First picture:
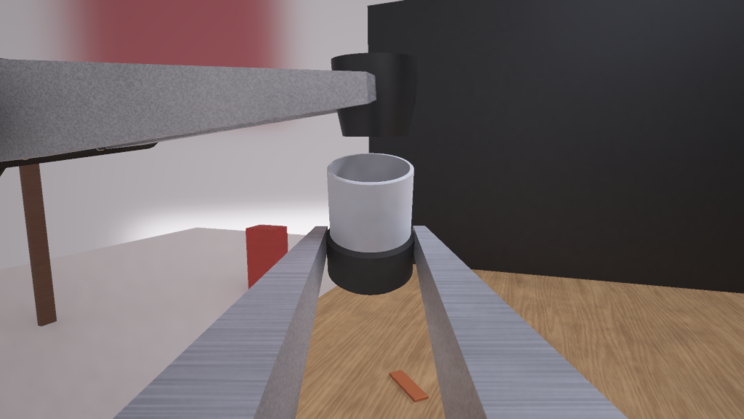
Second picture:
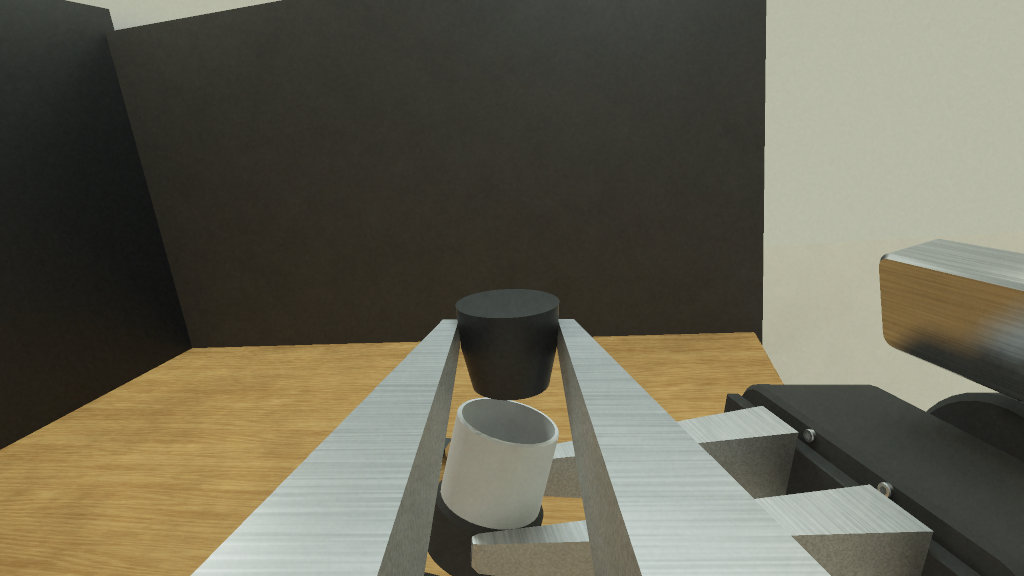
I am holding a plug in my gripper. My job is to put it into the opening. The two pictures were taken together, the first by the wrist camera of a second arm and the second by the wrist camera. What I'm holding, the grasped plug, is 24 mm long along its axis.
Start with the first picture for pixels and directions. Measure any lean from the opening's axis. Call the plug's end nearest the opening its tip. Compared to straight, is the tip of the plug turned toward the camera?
Yes
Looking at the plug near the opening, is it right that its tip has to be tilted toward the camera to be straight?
No
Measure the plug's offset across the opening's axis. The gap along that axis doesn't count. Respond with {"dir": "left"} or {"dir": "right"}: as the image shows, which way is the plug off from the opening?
{"dir": "right"}
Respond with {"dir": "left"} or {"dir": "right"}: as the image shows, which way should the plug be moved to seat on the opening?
{"dir": "left"}
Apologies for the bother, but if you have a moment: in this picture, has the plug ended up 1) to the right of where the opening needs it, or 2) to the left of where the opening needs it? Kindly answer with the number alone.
1
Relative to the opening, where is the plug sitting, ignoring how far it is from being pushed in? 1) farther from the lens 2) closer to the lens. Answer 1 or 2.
1
